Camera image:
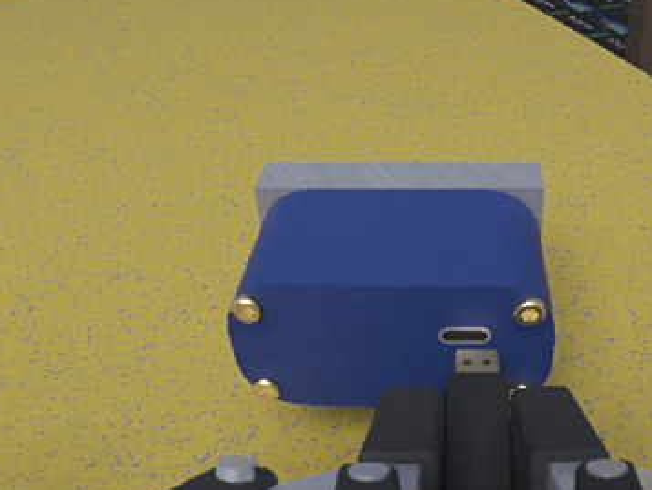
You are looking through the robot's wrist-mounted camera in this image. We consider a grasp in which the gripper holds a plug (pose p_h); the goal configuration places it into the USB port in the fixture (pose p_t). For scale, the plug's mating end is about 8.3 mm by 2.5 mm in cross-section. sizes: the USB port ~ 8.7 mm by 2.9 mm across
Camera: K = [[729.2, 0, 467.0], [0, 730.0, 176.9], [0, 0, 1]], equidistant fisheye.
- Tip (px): [476, 353]
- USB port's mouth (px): [464, 335]
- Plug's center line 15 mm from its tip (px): [477, 416]
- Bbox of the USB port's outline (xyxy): [442, 330, 487, 341]
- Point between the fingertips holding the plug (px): [476, 445]
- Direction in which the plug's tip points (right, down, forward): [0.00, -0.56, 0.83]
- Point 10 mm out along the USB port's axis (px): [465, 373]
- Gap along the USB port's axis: 2 mm
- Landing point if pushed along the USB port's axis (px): [476, 345]
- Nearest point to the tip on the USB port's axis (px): [465, 343]

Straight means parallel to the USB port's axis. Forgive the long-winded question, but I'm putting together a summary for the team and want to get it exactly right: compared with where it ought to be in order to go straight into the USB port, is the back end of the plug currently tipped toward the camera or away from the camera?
Away

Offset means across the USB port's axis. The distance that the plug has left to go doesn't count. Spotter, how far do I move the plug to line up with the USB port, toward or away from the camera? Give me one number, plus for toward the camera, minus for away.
+3 mm

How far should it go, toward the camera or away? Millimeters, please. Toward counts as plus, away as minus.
+3 mm

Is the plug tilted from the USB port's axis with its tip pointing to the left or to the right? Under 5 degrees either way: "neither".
neither

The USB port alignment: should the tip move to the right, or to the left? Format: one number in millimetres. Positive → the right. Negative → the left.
-2

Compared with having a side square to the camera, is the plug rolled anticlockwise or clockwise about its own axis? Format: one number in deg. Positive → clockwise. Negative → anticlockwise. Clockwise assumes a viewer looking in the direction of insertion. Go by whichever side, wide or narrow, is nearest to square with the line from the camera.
1.3
